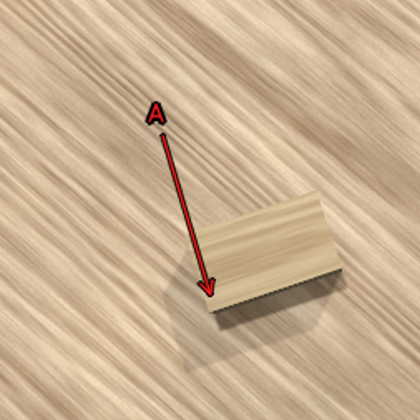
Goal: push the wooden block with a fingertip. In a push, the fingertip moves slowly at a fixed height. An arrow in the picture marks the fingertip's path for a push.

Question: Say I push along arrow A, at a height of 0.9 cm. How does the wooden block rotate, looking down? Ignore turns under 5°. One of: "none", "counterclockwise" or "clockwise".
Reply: counterclockwise
